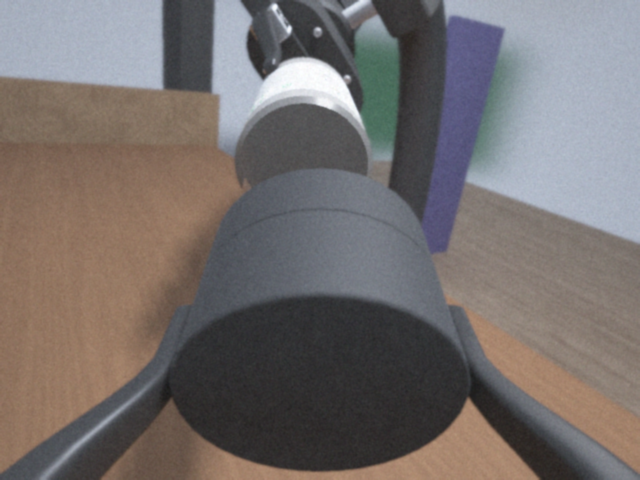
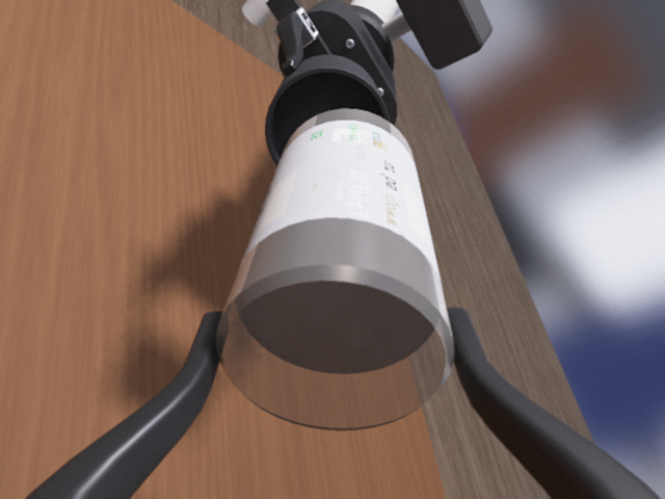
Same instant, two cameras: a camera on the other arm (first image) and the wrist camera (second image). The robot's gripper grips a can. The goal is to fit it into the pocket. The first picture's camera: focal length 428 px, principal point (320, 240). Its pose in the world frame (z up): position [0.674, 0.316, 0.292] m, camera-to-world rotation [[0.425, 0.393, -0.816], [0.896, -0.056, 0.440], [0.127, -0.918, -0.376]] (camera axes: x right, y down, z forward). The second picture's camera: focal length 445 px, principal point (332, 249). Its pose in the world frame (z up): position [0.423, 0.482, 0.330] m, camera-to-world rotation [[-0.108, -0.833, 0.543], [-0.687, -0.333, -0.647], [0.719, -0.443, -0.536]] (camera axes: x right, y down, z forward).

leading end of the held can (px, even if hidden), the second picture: (347, 173)
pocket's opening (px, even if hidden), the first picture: (319, 262)
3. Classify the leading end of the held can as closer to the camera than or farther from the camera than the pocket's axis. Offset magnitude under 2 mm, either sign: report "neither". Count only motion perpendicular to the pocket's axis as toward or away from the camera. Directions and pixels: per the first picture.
closer
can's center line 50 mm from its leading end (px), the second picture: (341, 250)
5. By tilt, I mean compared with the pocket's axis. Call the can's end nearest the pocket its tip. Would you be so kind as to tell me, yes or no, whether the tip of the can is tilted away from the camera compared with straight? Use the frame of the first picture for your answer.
No
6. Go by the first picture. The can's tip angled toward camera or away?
toward
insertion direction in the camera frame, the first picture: [0.00, 0.59, -0.80]
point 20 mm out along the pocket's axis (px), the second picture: (327, 147)
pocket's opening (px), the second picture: (327, 134)
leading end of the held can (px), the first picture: (304, 168)
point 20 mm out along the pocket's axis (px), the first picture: (319, 222)
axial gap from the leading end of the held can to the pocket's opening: 46.2 mm
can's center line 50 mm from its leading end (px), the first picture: (303, 128)
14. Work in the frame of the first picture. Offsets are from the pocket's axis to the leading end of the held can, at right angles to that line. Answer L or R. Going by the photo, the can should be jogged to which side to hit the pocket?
R
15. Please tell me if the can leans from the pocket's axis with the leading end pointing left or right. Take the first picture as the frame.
right
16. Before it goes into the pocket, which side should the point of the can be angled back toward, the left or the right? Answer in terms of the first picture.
It should be angled back toward the left.
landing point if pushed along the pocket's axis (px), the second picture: (343, 137)
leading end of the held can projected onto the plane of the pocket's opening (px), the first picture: (299, 247)
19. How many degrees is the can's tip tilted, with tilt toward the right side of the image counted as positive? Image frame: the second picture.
4°
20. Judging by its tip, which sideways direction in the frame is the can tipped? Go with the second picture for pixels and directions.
Right
